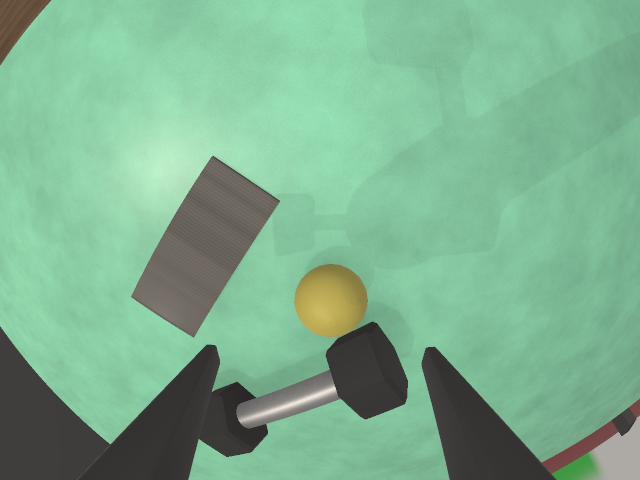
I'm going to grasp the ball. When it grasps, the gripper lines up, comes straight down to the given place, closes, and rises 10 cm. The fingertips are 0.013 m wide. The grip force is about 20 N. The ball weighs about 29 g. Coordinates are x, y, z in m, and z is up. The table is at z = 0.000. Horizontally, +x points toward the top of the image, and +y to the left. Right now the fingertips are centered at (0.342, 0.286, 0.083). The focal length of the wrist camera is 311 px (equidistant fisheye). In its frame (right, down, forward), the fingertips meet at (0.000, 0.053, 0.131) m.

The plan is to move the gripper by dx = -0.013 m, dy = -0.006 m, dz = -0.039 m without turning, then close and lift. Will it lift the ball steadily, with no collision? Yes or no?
No

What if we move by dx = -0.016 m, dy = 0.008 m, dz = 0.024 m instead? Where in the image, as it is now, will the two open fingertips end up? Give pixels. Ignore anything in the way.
(195, 412) and (410, 419)

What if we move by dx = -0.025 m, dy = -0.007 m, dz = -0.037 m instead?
(253, 340) and (411, 341)
